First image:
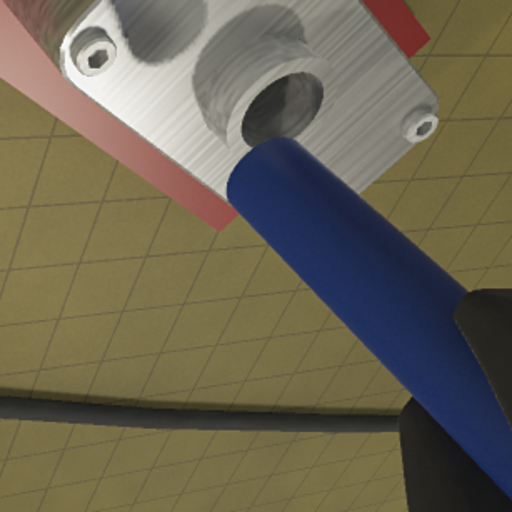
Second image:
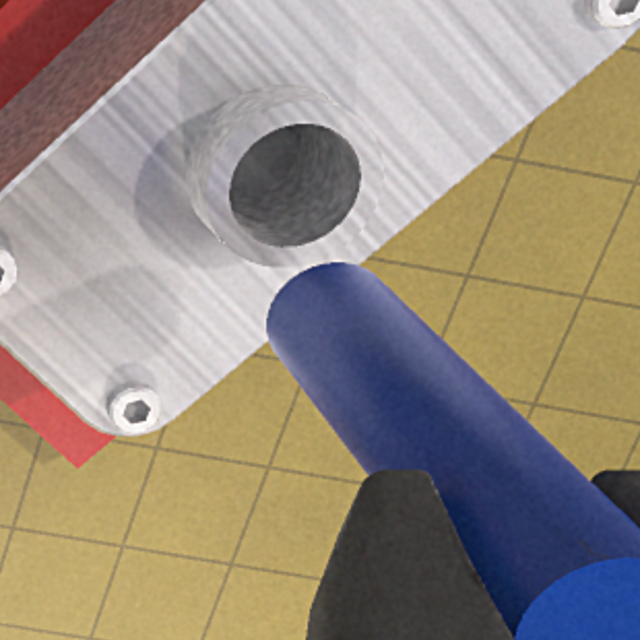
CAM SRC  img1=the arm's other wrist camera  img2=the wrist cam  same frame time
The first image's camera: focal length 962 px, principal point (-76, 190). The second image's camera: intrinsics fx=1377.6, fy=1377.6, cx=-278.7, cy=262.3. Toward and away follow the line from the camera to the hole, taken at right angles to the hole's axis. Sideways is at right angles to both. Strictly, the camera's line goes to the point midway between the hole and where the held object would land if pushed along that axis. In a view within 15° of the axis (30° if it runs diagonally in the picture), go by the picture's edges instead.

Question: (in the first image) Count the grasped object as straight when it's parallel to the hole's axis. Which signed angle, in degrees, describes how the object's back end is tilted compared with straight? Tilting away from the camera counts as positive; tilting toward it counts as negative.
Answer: -2°
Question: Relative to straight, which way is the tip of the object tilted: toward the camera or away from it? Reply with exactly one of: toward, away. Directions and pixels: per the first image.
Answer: away
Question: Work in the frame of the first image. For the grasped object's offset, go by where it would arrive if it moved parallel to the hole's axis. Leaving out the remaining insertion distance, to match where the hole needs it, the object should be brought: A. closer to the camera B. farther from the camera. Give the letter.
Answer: B
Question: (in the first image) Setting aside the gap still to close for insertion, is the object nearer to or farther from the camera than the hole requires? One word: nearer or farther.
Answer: nearer
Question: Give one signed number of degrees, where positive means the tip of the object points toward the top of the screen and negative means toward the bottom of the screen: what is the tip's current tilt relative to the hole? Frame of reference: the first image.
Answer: -2
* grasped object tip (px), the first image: (265, 175)
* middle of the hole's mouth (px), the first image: (282, 111)
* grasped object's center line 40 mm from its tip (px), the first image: (486, 387)
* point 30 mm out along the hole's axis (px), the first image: (422, 244)
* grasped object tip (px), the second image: (328, 319)
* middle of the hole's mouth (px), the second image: (294, 186)
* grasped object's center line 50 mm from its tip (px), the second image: (597, 621)
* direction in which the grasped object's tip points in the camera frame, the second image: [0.05, -0.37, 0.93]
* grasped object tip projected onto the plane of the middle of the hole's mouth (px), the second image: (286, 276)
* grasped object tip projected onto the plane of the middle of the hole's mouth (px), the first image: (221, 128)
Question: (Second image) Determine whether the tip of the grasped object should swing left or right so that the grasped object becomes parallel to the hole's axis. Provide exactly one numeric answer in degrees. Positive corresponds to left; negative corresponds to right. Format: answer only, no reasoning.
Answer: 3
